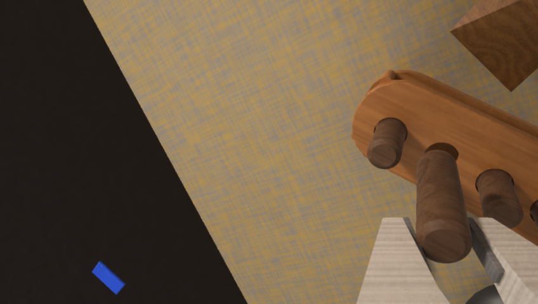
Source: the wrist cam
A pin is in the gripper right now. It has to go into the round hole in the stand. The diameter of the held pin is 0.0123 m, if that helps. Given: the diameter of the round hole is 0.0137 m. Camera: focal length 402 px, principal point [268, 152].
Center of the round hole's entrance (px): [441, 158]
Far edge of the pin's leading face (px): [436, 177]
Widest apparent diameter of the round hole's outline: 36 px
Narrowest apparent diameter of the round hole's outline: 31 px
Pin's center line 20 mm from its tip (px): [438, 191]
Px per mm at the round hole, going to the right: 2.7
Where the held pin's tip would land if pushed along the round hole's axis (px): [436, 134]
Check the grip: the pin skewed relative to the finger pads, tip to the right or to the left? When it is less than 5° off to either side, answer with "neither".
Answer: Right
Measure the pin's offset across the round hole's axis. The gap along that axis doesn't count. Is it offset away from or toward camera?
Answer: Toward
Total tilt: 2°
